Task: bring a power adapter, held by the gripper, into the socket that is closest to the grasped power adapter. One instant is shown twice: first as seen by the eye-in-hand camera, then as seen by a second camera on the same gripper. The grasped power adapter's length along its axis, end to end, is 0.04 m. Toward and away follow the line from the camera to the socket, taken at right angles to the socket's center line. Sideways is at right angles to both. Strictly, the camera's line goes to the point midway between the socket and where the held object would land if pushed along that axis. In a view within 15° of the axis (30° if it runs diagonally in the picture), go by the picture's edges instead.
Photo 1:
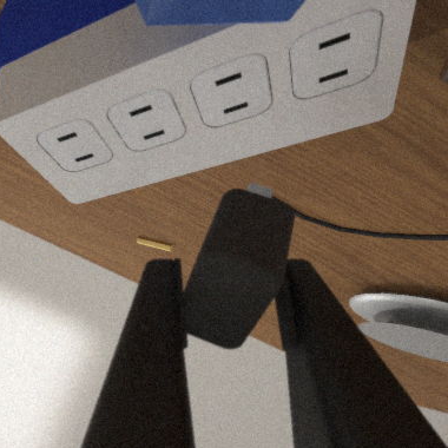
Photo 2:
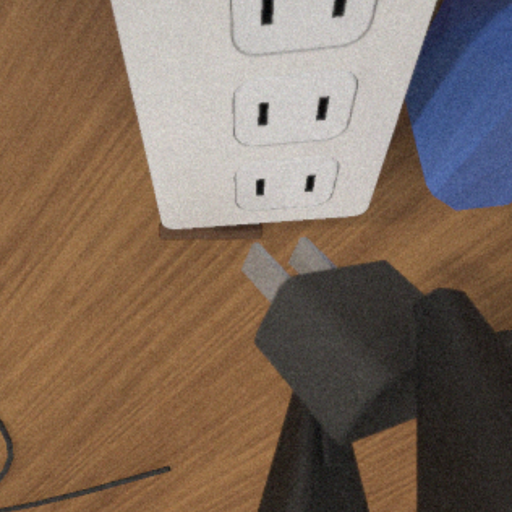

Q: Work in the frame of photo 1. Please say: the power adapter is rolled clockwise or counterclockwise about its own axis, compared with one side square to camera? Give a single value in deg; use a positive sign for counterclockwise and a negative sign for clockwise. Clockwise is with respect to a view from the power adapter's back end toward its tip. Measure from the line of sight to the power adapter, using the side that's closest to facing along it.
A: -8.0

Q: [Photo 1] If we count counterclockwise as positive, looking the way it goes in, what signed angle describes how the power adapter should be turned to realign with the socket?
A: 28.3°

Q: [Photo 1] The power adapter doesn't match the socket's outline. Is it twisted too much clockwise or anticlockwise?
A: clockwise

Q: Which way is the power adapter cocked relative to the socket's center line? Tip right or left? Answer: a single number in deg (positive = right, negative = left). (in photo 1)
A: 13.2

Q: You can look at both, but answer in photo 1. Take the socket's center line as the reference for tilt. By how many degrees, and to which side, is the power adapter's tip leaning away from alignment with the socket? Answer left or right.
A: 13.2 degrees, right

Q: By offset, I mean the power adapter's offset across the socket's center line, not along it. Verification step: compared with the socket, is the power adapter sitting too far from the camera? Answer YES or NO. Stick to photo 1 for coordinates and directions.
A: YES

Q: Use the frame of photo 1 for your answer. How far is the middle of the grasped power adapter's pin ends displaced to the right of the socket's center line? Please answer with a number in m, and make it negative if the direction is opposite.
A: 0.0007

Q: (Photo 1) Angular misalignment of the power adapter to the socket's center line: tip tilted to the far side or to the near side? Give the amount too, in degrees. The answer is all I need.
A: 30.8 degrees to the far side
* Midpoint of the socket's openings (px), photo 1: (232, 94)
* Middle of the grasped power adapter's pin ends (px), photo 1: (251, 205)
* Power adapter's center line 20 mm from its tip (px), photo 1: (238, 249)
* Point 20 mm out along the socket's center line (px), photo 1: (240, 151)
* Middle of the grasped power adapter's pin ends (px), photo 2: (273, 252)
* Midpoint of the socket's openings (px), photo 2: (292, 111)
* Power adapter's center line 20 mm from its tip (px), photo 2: (336, 317)
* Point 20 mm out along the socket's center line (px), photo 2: (299, 189)
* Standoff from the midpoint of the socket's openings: 0.0341 m
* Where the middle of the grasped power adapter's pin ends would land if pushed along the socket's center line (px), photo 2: (263, 115)
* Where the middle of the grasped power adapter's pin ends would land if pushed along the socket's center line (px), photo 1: (236, 107)
